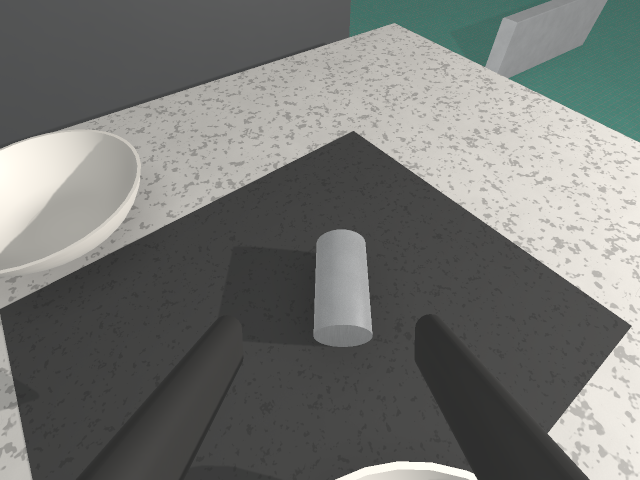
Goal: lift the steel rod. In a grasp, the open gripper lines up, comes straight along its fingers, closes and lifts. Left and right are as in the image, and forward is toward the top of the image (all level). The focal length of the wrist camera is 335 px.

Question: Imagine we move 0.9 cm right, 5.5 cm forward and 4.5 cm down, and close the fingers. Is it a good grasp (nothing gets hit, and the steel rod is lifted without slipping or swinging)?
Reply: No
